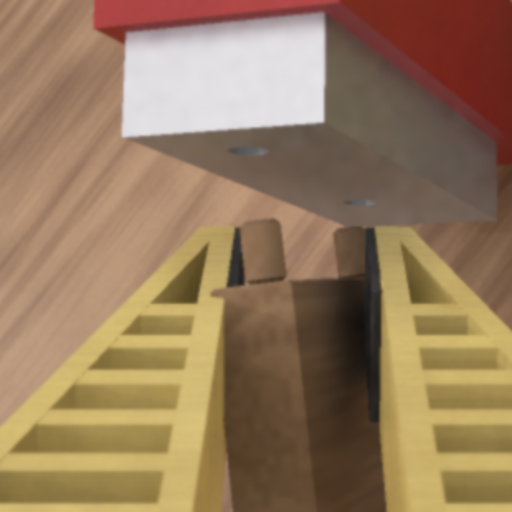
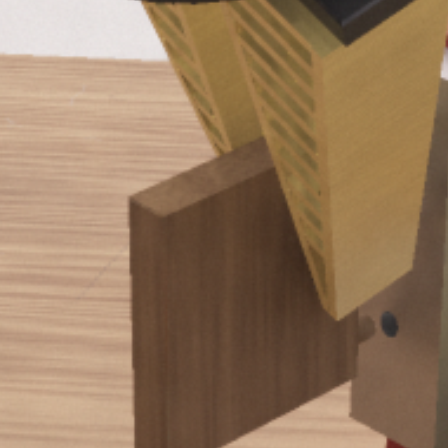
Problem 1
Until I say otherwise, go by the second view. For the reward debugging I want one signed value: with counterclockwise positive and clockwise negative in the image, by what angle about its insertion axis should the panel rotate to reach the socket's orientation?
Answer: 5°

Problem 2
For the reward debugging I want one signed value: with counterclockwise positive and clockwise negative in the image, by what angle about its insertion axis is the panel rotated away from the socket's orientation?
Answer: -5°

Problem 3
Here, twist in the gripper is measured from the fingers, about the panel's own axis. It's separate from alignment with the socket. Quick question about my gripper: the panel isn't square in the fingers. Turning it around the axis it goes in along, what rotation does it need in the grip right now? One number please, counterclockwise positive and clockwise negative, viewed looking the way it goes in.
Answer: -17°

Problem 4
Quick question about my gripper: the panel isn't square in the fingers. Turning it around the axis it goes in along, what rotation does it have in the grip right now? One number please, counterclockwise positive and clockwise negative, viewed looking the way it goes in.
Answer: 17°

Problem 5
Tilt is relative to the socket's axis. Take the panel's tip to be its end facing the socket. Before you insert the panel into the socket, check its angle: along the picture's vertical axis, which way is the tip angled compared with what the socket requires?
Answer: Up
